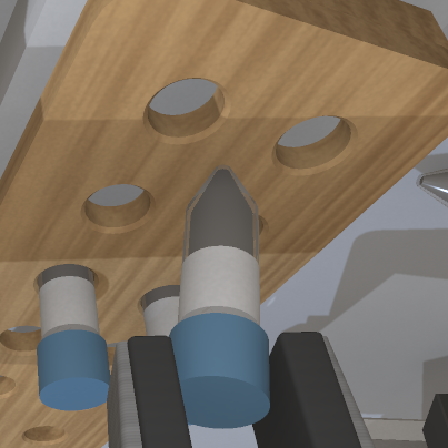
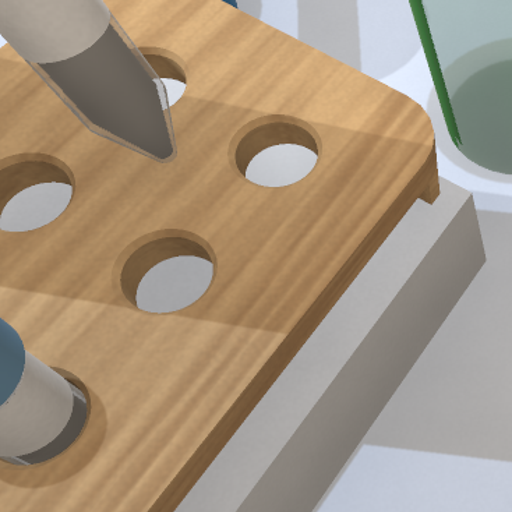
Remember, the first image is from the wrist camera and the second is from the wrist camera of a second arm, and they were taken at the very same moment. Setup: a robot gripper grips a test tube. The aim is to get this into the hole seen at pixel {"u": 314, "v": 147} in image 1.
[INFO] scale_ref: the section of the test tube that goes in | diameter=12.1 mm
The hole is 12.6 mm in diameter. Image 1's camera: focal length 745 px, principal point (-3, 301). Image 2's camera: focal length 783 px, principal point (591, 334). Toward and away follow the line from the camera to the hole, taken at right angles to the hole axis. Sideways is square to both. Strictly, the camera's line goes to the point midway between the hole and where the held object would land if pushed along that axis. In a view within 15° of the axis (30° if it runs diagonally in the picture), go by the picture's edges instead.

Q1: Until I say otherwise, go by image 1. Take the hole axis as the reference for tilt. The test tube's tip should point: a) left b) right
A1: a

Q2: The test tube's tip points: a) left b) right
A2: b

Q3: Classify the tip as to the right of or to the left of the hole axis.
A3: left

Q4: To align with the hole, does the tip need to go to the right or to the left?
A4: right

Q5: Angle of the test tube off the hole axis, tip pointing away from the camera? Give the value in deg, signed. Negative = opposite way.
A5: 8

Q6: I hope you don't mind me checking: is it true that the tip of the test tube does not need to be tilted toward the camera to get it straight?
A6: No
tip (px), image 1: (222, 171)
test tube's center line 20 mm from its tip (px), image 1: (220, 253)
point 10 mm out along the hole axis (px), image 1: (329, 189)
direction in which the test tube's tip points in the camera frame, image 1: [0.20, -0.78, 0.59]
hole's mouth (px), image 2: (275, 150)
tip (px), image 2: (167, 155)
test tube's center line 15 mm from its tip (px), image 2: (106, 82)
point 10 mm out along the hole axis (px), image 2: (258, 108)
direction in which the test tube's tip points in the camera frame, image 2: [0.09, 0.48, 0.87]
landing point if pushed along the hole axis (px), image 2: (168, 157)
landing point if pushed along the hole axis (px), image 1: (222, 169)
